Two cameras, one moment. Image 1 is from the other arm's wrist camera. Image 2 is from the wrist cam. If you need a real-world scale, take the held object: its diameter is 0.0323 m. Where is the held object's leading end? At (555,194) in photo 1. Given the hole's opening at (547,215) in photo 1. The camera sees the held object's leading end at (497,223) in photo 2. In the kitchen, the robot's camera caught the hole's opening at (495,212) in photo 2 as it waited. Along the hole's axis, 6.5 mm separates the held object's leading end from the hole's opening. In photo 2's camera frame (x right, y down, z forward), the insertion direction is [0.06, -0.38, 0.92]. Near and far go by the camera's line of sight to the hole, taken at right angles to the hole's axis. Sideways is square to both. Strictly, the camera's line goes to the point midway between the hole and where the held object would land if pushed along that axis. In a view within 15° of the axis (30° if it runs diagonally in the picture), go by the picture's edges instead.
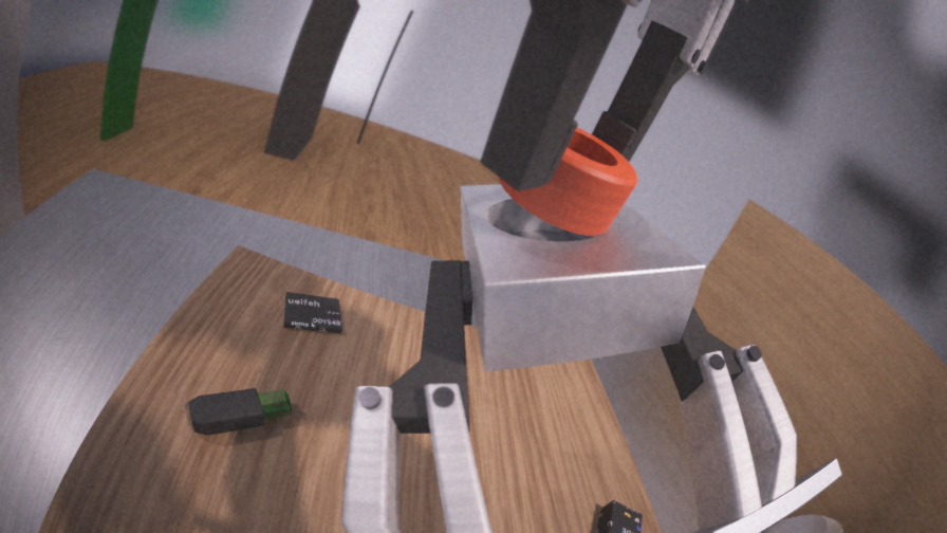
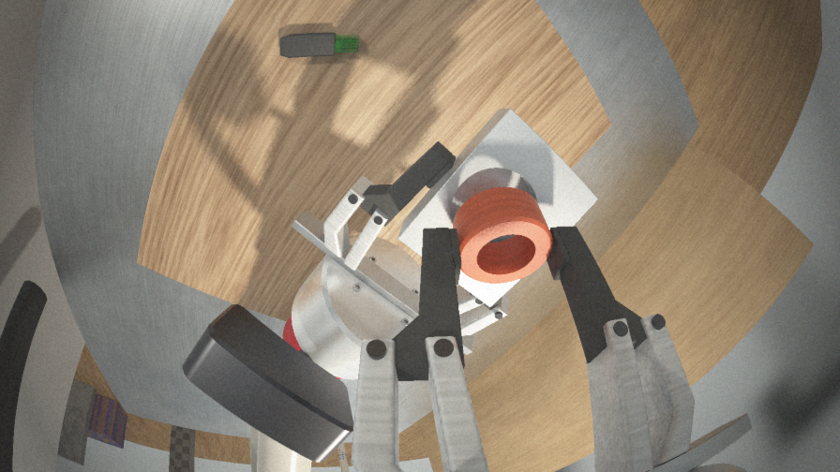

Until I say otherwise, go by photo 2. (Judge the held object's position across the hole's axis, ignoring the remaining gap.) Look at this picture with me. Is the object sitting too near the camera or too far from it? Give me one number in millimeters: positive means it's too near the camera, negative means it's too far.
-1.8 mm
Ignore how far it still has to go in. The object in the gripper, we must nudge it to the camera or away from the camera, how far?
To the camera, 1.8 mm.
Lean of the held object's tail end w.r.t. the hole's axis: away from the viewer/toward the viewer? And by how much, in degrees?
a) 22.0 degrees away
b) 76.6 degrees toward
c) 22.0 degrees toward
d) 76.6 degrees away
a
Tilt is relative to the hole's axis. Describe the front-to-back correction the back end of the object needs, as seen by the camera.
Leaning toward the camera
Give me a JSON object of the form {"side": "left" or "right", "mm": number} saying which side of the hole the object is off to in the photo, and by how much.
{"side": "left", "mm": 1.2}
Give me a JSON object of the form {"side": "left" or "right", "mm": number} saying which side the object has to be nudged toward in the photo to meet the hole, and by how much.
{"side": "right", "mm": 1.2}
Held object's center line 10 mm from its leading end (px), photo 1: (572,162)
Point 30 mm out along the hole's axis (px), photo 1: (553,102)
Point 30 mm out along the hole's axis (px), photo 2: (512,244)
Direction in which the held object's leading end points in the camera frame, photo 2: [-0.02, -0.71, 0.71]
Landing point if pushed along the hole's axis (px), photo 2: (494,217)
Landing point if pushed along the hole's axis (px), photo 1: (554,217)
